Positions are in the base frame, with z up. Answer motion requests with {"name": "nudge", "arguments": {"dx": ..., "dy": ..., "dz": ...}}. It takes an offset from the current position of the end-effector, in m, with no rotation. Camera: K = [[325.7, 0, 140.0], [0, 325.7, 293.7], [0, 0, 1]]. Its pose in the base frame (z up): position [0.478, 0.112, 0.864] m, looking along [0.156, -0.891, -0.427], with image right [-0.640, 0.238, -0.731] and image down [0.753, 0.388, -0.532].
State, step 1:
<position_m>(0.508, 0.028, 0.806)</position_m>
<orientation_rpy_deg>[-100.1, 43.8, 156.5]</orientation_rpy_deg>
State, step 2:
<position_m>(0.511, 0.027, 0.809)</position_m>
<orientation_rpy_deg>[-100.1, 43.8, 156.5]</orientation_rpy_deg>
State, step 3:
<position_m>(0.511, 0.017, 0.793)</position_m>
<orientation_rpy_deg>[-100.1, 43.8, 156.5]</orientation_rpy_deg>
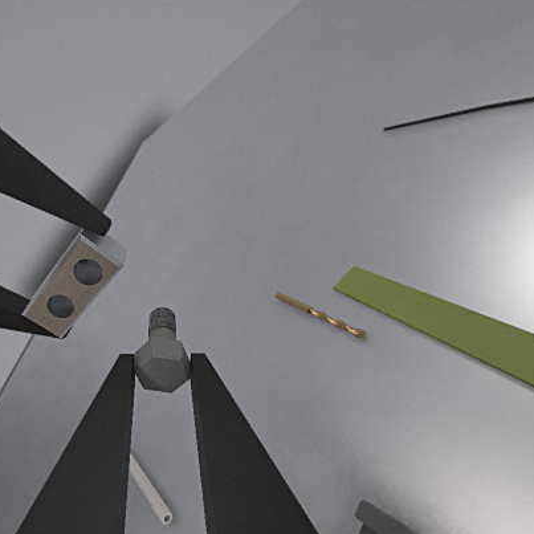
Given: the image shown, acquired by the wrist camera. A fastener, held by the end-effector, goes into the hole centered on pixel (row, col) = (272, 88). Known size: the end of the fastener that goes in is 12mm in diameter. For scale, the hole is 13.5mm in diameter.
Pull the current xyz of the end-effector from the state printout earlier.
(0.511, 0.017, 0.793)

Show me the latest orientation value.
[-100.1, 43.8, 156.5]

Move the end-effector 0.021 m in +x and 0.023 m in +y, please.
{"name": "nudge", "arguments": {"dx": 0.021, "dy": 0.023, "dz": 0.000}}
